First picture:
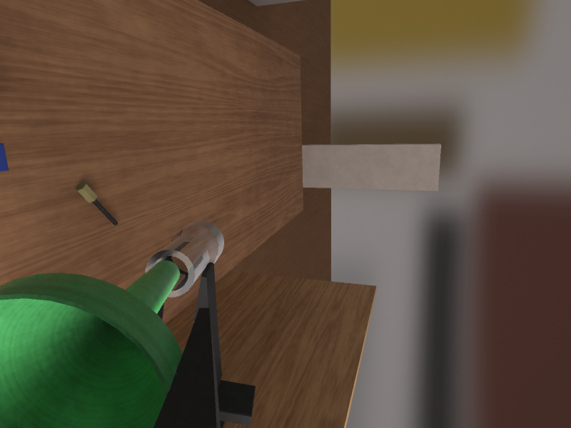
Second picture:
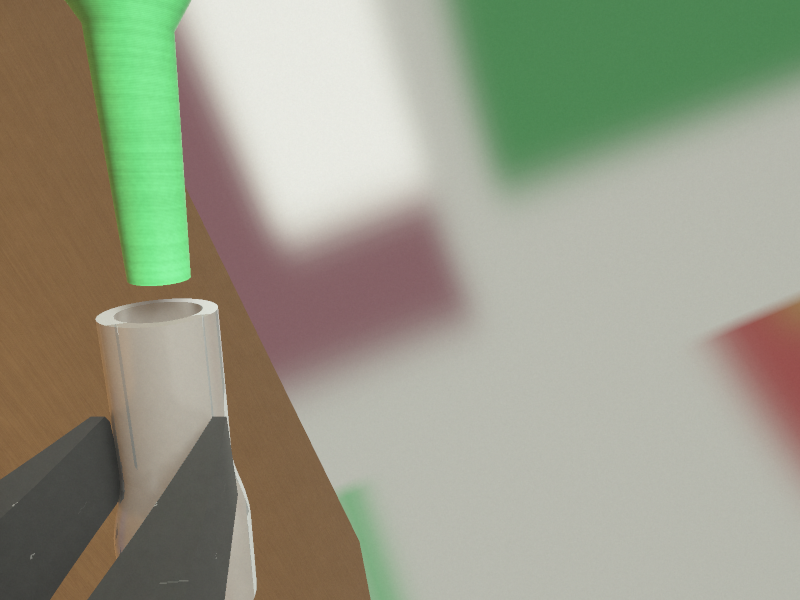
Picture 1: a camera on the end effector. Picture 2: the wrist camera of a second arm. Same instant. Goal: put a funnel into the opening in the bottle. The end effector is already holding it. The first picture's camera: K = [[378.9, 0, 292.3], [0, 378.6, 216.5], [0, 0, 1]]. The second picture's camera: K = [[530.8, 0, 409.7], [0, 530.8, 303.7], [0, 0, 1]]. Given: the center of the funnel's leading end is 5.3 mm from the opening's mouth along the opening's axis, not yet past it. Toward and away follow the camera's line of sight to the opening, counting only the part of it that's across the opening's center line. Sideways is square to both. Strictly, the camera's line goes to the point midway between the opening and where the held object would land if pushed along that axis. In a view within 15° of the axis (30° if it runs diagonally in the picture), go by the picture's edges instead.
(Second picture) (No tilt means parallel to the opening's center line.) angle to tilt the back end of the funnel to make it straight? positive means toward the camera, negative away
-3°
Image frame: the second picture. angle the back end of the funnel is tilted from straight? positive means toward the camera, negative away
+3°
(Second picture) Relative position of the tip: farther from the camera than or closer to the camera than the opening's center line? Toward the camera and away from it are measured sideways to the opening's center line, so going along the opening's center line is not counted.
farther
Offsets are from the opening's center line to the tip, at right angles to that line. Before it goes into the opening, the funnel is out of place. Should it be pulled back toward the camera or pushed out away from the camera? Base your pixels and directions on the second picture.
Pulled back
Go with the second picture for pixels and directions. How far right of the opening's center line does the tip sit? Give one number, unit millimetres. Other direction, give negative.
0.7
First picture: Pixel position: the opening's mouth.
(170, 273)
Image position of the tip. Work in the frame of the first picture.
(166, 273)
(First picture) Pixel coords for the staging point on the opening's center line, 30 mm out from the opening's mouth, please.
(140, 302)
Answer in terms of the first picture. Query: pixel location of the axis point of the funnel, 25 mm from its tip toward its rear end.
(142, 300)
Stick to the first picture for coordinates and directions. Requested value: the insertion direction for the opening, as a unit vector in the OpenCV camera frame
[-0.03, -0.14, 0.99]
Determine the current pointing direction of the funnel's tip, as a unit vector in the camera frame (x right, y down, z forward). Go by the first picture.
[-0.04, -0.18, 0.98]
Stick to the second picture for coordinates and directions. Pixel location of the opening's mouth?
(159, 311)
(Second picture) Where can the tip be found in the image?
(159, 278)
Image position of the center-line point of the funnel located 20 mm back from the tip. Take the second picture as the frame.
(144, 155)
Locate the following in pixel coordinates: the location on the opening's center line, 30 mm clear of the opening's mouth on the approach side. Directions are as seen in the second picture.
(136, 123)
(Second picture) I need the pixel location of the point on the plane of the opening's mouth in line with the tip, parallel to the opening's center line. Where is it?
(163, 309)
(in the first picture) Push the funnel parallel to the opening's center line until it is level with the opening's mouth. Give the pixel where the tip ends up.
(170, 269)
